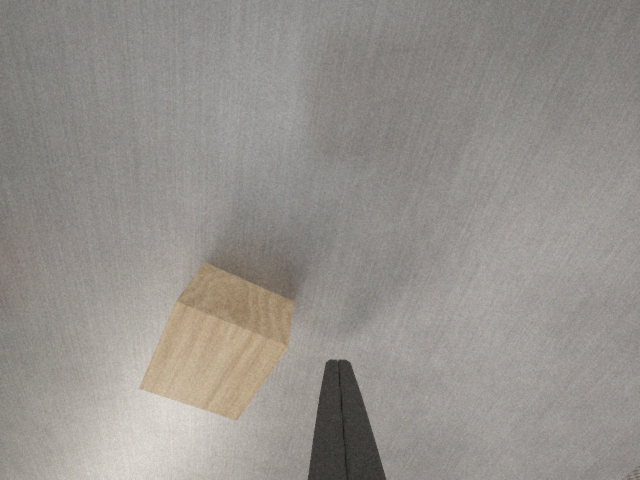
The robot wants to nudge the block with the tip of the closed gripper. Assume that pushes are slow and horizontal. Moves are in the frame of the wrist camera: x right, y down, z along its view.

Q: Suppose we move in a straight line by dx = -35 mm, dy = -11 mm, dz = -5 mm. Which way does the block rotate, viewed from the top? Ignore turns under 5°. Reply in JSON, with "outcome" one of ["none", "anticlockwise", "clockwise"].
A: {"outcome": "none"}
